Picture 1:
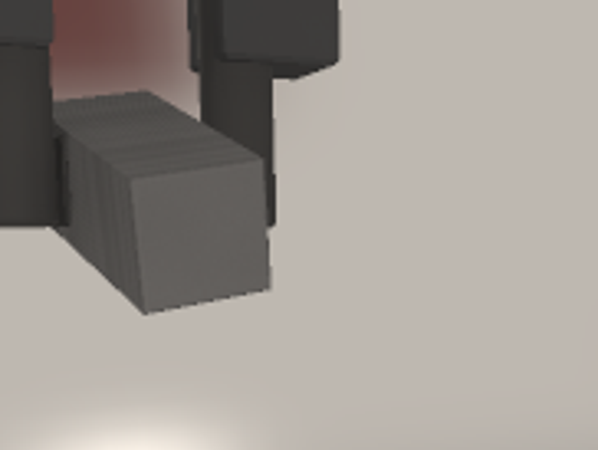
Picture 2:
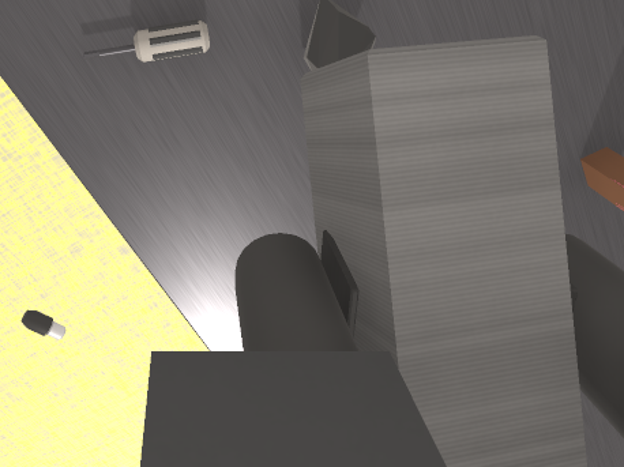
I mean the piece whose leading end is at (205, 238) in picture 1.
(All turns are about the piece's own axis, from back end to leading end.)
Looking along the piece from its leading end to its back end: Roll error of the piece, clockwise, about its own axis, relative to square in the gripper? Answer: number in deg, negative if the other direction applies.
-8
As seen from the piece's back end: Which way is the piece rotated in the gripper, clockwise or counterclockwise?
Clockwise
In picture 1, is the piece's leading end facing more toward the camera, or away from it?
Toward
